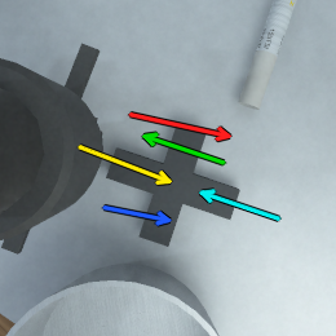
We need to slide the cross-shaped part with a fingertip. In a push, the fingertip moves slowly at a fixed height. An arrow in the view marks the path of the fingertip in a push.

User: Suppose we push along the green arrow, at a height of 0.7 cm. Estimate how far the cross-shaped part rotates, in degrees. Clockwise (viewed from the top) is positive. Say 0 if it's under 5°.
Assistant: -44
